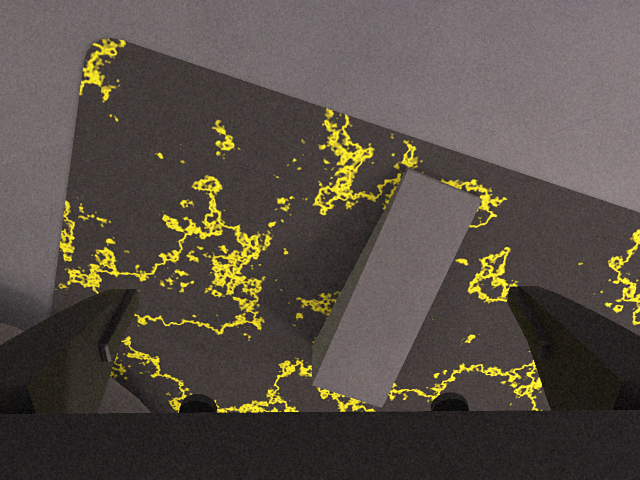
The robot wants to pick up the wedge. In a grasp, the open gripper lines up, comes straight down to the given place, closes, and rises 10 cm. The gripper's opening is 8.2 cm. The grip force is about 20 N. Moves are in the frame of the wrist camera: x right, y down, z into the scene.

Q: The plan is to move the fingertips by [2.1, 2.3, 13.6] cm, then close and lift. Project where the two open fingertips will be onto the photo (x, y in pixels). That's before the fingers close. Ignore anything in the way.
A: [278, 315] and [454, 313]

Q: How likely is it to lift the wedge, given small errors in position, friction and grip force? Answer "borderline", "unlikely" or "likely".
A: likely

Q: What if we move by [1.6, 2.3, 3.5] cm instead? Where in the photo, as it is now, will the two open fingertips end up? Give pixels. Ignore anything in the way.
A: [233, 365] and [521, 363]

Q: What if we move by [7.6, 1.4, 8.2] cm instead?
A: [415, 312] and [638, 311]
